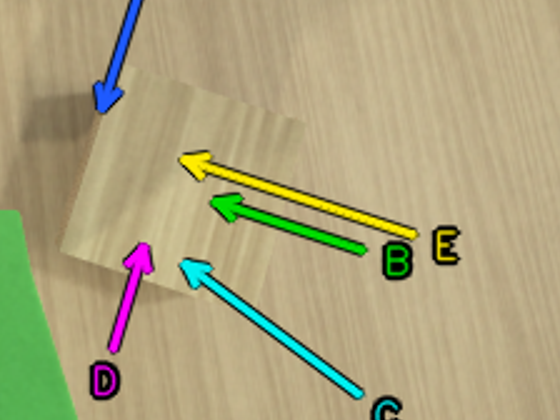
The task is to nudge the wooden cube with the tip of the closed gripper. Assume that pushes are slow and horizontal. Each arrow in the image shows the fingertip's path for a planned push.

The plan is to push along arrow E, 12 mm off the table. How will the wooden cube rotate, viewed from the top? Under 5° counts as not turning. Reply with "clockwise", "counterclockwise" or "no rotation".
counterclockwise
